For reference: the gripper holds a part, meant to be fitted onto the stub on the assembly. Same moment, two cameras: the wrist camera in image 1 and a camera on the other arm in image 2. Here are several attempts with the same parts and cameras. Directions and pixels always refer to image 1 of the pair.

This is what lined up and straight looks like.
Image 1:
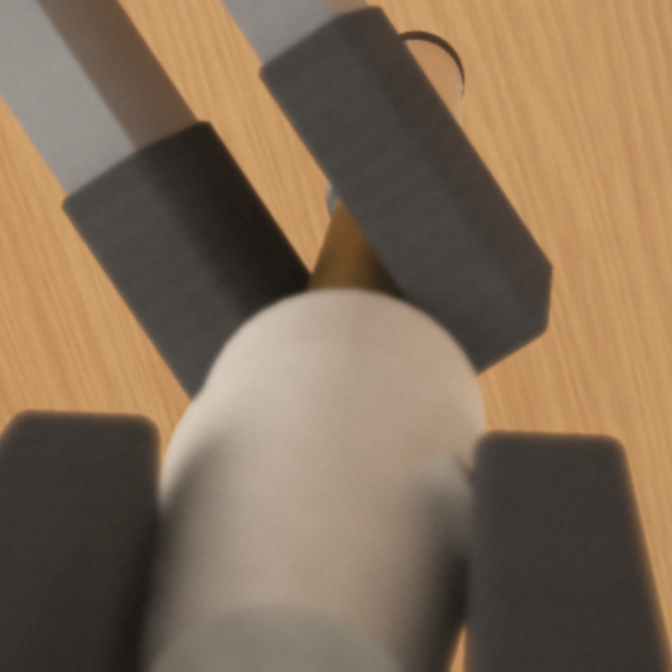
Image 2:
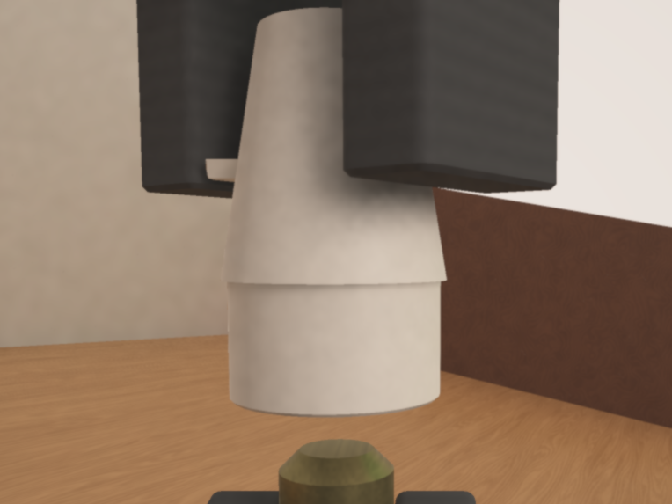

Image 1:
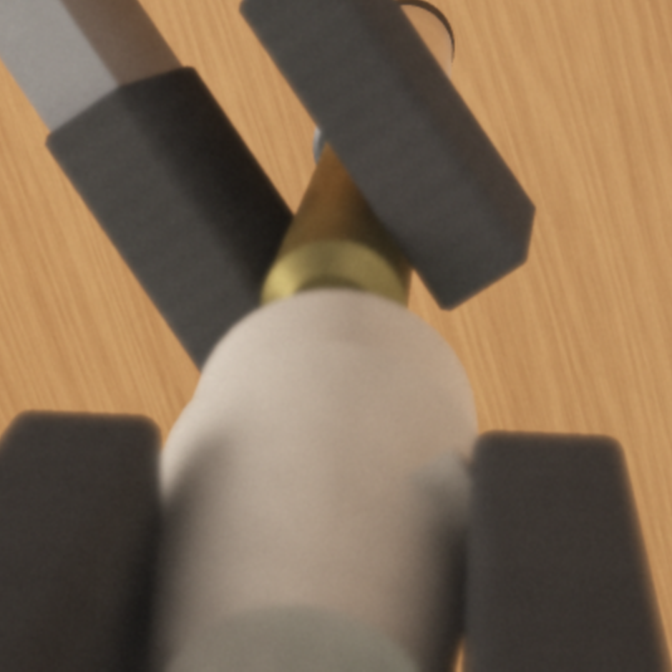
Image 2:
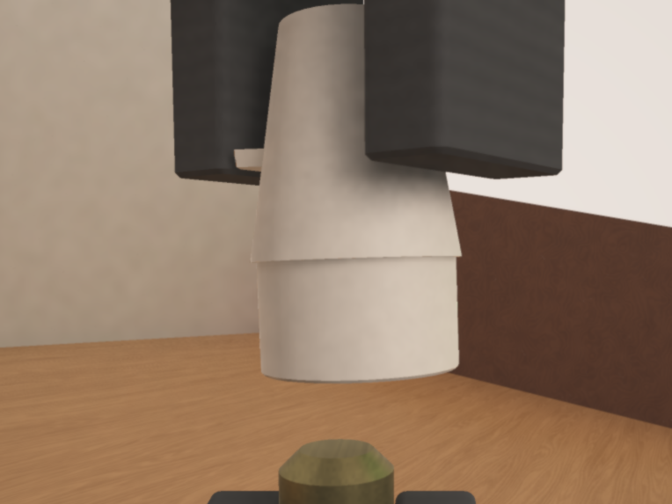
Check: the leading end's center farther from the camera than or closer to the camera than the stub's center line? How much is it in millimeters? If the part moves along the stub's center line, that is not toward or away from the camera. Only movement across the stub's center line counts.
5 mm farther
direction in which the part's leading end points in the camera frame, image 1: [-0.02, -0.20, 0.98]
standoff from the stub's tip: 7 mm

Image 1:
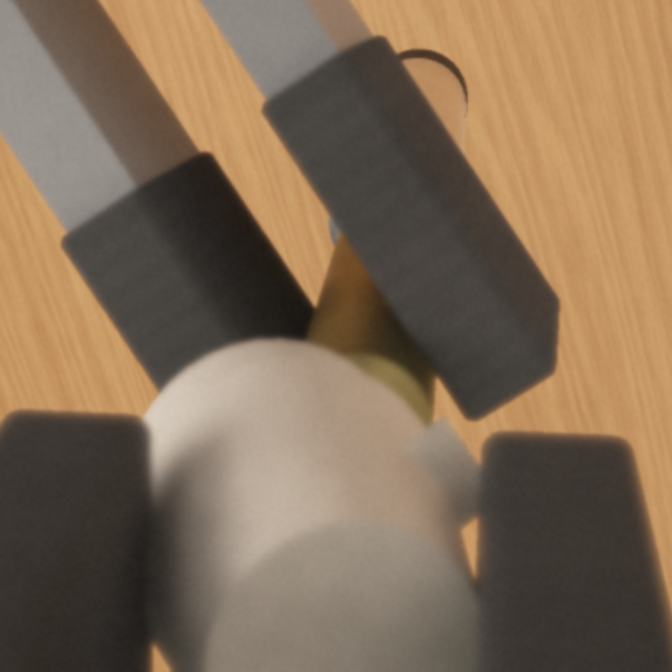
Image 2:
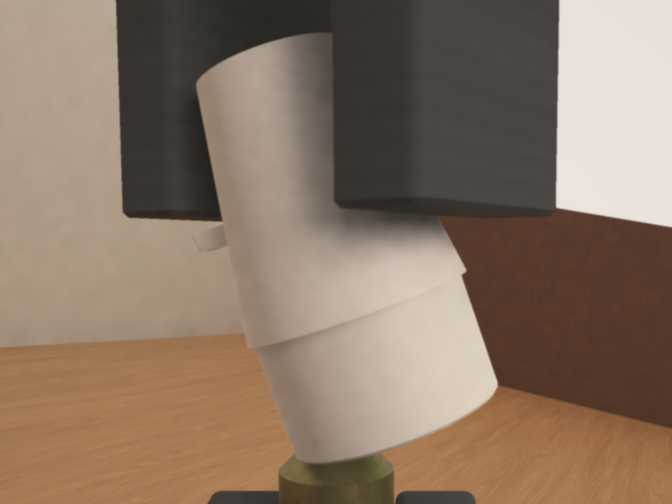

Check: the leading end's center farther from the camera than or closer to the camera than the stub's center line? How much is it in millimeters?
3 mm farther
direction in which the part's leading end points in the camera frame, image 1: [-0.23, 0.02, 0.97]
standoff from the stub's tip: 3 mm

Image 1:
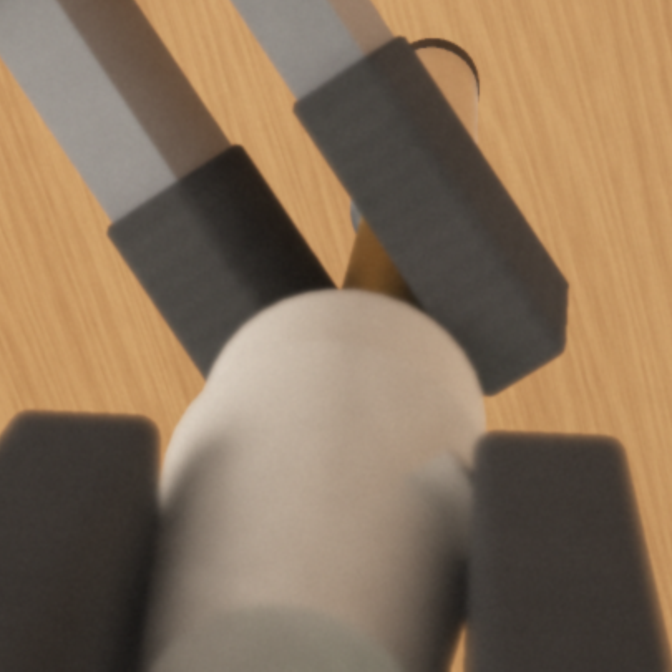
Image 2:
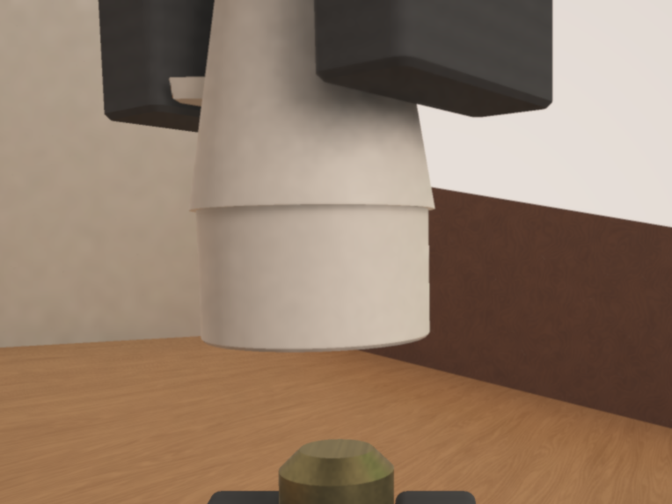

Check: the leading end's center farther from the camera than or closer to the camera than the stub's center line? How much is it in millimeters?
4 mm closer
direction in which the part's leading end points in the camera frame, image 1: [0.02, -0.20, 0.98]
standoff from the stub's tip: 11 mm

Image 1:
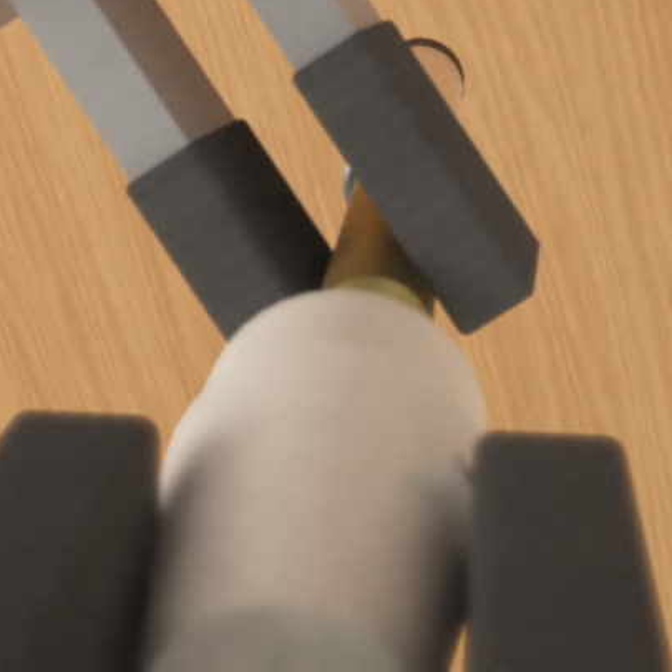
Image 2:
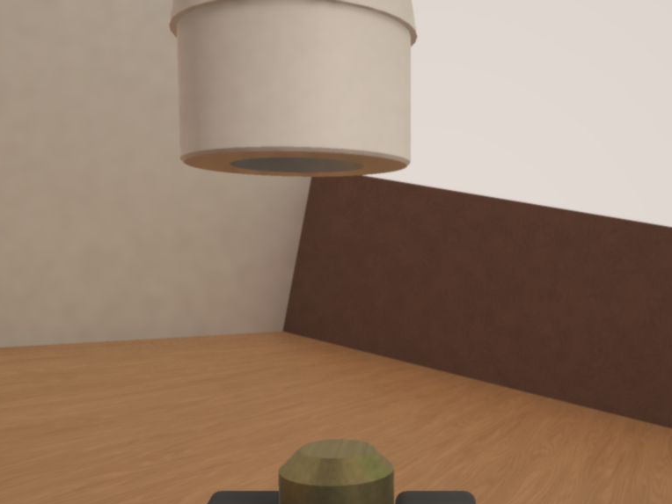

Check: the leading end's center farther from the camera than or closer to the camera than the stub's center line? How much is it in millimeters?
5 mm closer
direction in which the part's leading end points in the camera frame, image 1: [0.02, -0.20, 0.98]
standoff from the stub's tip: 27 mm
